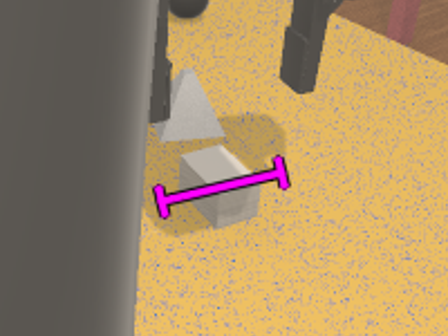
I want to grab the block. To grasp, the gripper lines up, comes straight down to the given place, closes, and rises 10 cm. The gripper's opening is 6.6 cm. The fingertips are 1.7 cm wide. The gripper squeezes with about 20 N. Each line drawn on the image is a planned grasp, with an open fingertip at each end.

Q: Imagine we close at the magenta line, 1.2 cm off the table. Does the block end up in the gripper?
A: Yes.
